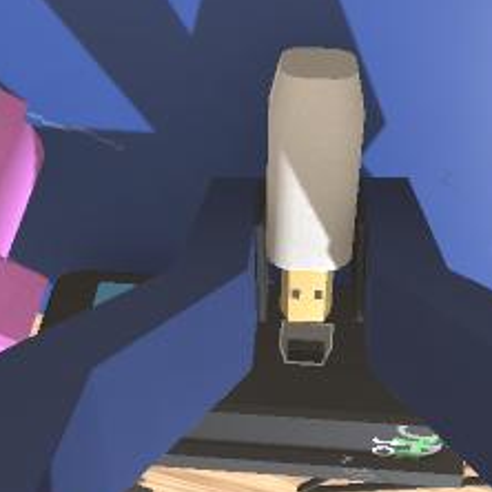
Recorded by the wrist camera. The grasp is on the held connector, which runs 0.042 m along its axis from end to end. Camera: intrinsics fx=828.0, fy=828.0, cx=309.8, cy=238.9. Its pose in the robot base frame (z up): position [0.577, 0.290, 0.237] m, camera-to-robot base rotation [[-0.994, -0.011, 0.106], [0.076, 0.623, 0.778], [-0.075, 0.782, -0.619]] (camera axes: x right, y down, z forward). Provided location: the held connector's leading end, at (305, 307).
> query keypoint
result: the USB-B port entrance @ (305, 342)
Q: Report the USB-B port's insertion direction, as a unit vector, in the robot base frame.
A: [0.08, 1.00, 0.00]
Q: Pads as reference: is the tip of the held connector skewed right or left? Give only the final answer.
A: Left
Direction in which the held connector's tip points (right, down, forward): [-0.04, 0.81, 0.58]
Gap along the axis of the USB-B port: 11.1 mm
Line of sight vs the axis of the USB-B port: 31 deg
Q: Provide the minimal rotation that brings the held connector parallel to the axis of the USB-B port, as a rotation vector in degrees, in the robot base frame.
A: [-16, 1, 1]
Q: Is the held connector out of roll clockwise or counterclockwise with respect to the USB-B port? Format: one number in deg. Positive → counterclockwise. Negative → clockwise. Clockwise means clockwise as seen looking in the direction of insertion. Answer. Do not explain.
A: 4
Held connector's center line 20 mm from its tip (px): (311, 202)
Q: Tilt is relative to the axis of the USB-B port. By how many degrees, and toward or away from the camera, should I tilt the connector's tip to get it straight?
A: 16 degrees, away from the camera.
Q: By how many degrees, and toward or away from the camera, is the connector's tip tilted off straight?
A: 16 degrees, toward the camera.
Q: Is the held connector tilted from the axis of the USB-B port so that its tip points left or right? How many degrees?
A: 3 deg left
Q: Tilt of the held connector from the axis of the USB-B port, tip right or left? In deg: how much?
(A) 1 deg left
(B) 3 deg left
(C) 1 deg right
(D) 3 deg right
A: B
